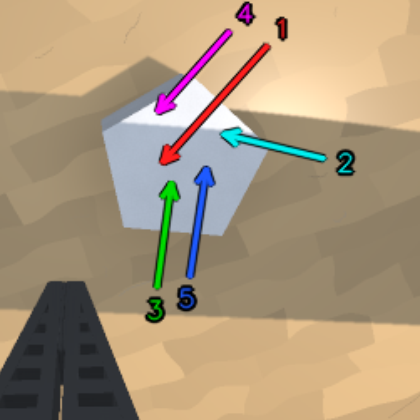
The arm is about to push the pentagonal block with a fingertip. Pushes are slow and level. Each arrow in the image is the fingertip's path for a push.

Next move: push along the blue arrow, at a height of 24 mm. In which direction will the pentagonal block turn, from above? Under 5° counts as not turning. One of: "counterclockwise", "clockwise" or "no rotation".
counterclockwise

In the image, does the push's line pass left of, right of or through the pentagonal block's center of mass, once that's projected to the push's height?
Right of it

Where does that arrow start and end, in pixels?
From [190, 276] to [206, 169]
